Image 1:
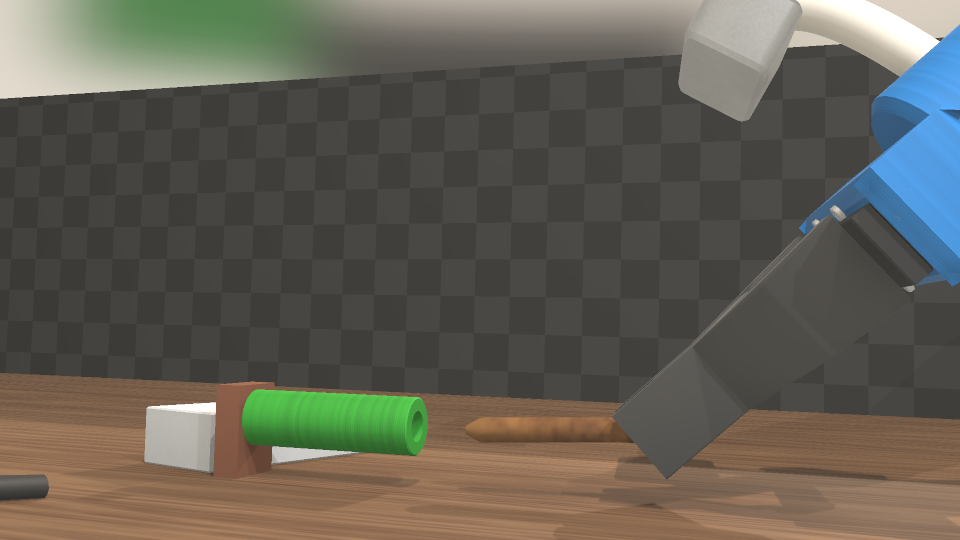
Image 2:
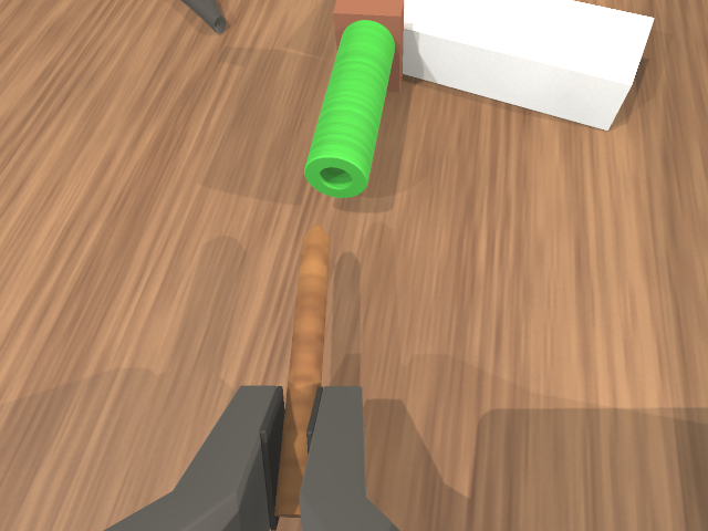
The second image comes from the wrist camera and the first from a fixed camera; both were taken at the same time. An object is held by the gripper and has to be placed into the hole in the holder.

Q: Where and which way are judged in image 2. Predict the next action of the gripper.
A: Tilt the object's tail end 7.5° left and 4.5° away from the camera, pivoting on its leading end. Shift the object 1.6 mm right. Then slide it straight in.

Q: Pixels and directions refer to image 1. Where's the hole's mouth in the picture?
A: (417, 426)

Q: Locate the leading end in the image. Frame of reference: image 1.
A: (466, 430)

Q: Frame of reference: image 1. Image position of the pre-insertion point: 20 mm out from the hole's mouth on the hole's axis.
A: (479, 430)

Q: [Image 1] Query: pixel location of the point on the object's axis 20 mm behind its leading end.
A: (533, 430)

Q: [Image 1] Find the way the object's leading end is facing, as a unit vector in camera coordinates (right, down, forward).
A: [-0.98, 0.03, 0.18]

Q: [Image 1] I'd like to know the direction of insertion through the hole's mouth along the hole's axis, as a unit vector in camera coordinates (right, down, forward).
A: [-0.95, 0.00, 0.32]

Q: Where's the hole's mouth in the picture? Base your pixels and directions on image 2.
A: (335, 178)

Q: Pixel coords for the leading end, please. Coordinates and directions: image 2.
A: (317, 227)

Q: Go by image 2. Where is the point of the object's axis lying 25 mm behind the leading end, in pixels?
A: (310, 314)

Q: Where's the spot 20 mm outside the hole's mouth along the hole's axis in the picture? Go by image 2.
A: (320, 240)

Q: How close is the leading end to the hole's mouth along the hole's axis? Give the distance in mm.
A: 16.3 mm

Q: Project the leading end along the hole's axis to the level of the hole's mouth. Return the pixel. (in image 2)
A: (329, 178)

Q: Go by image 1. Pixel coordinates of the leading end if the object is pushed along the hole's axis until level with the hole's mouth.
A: (415, 427)
